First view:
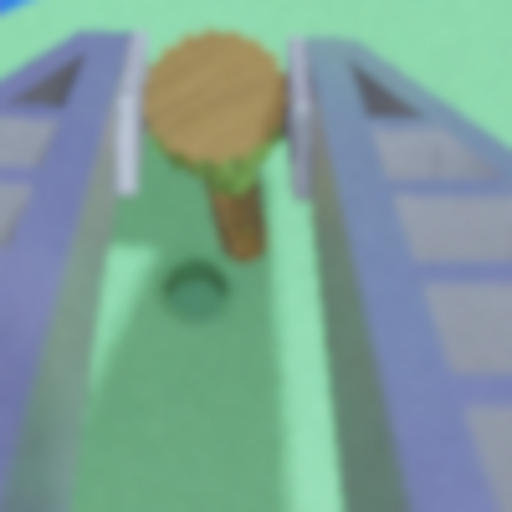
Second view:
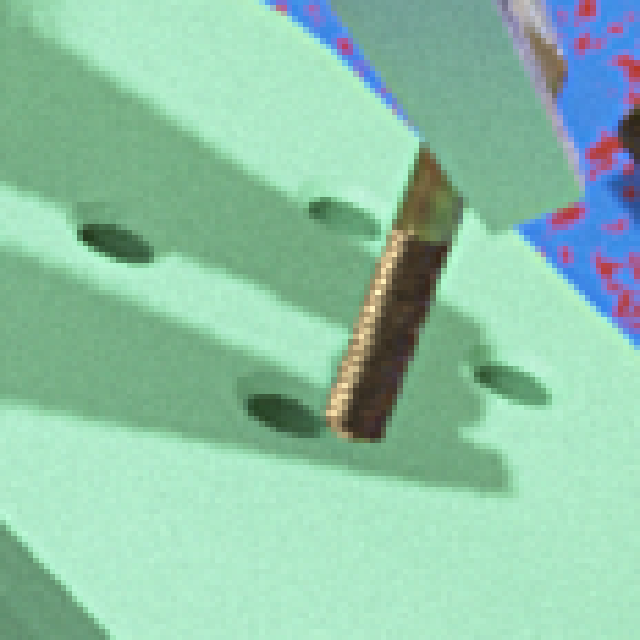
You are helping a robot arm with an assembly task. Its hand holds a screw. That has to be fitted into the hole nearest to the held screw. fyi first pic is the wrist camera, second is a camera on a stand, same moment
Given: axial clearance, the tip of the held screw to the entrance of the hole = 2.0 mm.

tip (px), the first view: [244, 240]
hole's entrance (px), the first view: [196, 284]
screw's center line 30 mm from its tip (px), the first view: [217, 108]
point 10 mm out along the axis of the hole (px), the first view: [196, 248]
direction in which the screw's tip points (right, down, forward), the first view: [0.03, 0.56, 0.83]
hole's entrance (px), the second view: [289, 405]
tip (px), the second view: [352, 428]
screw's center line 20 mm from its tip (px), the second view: [437, 194]
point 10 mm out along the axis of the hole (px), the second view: [331, 295]
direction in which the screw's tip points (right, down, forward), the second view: [-0.34, 0.88, 0.33]
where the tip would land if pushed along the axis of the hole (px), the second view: [343, 449]
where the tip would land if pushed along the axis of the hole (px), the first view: [243, 247]
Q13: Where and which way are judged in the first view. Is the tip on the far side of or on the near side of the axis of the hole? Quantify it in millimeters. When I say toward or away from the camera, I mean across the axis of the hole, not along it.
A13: far side, 4 mm
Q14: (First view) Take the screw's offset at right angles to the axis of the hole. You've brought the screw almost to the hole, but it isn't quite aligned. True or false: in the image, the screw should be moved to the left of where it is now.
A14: True
